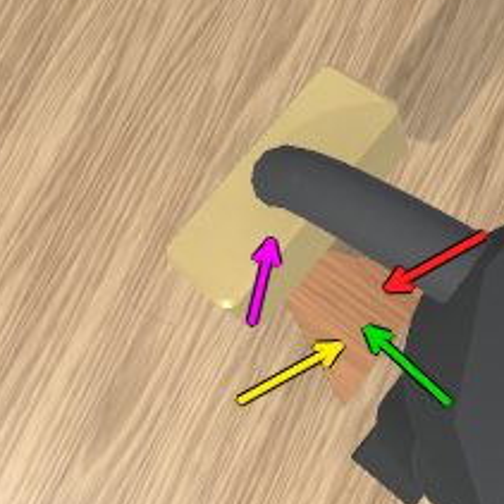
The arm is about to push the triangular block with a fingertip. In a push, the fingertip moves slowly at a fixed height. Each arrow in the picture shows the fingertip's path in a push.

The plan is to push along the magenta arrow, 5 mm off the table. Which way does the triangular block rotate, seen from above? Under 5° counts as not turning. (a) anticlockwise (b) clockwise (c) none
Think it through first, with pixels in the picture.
The push goes from (252, 321) to (271, 242).
In the picture, it goes mostly up.
The center of mass is at (341, 304).
The push's line passes left of the center of mass.
Pushing up, left of the center of mass, turns it clockwise.
Answer: b
